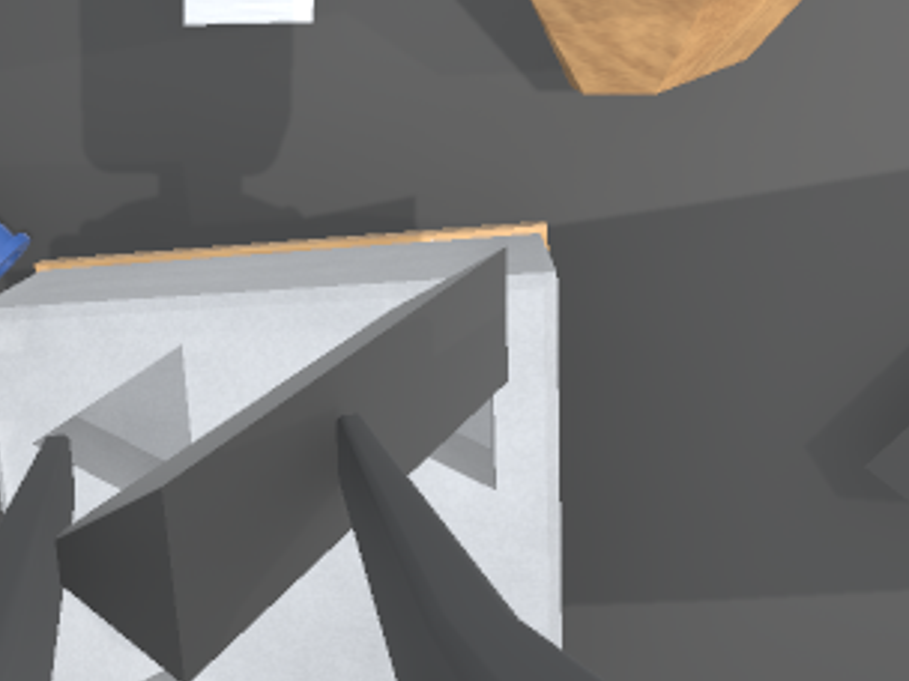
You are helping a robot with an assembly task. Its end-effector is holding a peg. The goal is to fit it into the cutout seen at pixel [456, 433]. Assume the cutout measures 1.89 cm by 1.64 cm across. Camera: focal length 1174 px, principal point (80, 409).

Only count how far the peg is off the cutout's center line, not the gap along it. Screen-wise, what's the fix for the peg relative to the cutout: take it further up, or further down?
Take it further down on the screen.
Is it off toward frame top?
Yes
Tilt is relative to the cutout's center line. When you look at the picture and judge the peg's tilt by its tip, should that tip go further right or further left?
The tip should go further left.
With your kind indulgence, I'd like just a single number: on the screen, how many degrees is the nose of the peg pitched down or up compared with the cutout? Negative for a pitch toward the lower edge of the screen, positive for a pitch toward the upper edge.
+6°
